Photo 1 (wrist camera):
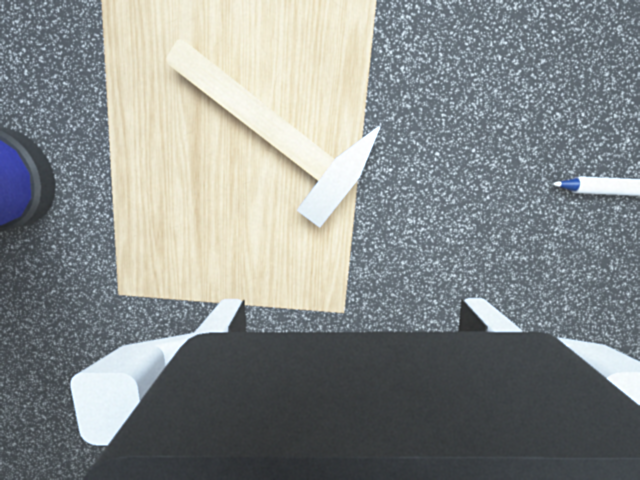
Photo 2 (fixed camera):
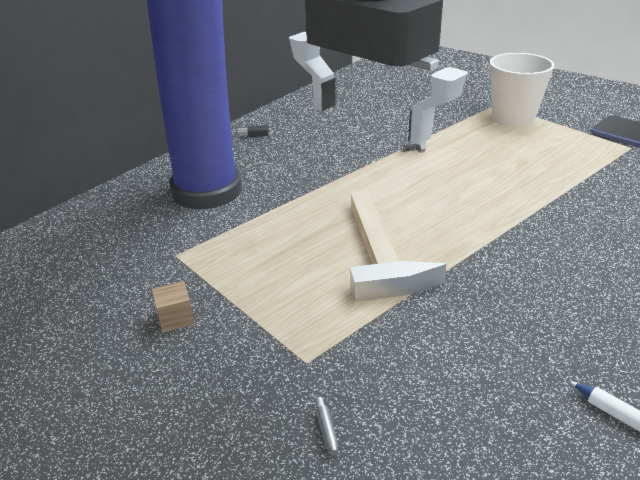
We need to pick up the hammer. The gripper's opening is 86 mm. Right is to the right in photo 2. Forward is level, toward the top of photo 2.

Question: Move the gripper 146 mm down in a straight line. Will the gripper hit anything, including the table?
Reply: No
